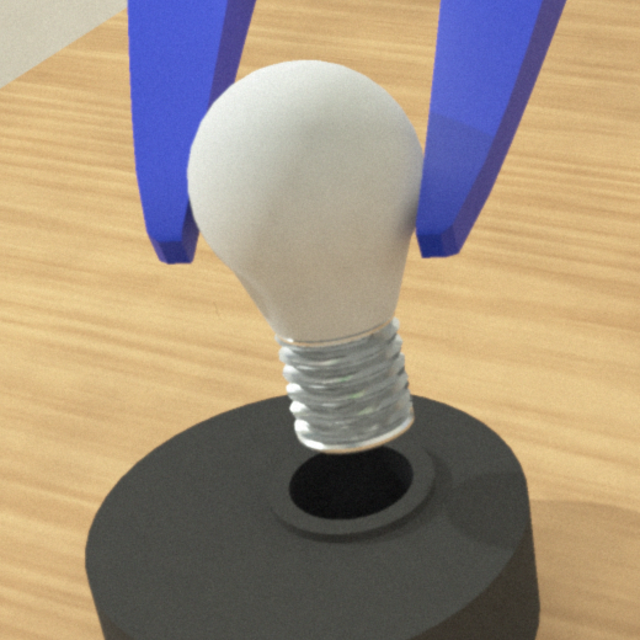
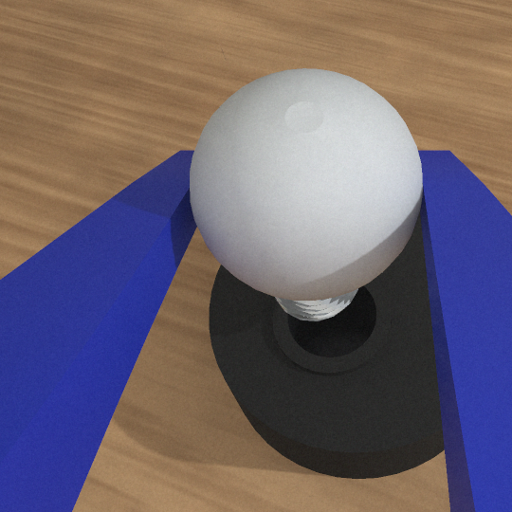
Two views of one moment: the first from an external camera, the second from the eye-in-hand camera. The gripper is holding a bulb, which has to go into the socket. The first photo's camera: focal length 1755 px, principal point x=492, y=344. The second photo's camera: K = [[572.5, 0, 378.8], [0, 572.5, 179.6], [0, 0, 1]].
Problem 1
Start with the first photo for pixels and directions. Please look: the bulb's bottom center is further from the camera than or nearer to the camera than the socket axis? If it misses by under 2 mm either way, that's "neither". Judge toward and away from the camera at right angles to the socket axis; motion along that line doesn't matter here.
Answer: Nearer

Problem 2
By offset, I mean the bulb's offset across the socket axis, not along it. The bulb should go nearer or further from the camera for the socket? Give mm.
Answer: Further, 4.1 mm.

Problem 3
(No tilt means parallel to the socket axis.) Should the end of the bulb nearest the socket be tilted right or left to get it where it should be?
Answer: left

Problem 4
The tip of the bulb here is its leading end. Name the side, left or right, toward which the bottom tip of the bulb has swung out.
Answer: right

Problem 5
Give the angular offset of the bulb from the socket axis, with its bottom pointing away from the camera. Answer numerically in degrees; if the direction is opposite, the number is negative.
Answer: -10

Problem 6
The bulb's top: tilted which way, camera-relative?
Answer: Away from the camera.
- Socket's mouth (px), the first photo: x=351, y=480
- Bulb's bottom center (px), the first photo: x=356, y=427
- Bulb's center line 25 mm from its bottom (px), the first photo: x=335, y=319
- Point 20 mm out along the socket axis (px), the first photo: x=338, y=405
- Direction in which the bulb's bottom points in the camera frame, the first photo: [0.15, 0.91, 0.39]
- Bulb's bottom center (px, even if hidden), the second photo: x=315, y=278
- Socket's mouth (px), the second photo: x=332, y=314
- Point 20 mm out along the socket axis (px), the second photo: x=327, y=282
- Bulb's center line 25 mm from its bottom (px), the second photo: x=312, y=243
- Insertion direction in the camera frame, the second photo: [0.00, 0.63, 0.77]
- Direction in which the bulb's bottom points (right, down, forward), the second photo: [-0.07, 0.50, 0.86]
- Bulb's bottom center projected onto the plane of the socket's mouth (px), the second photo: x=319, y=305
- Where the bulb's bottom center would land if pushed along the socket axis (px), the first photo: x=366, y=489

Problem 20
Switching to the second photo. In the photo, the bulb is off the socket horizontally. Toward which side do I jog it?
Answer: The right side

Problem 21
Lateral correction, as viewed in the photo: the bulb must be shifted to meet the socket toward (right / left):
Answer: Right
